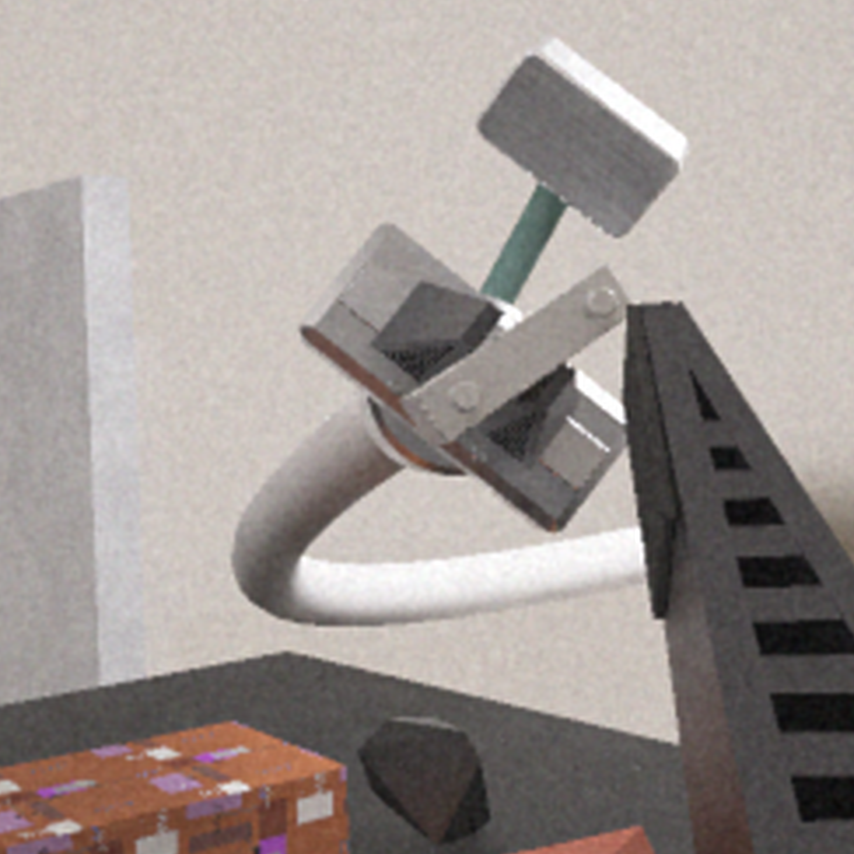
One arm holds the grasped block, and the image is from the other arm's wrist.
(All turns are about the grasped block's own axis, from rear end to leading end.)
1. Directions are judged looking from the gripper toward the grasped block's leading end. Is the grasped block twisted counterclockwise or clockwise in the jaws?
counterclockwise
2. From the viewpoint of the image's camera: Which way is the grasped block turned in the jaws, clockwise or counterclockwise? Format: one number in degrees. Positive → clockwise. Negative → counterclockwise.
17.2
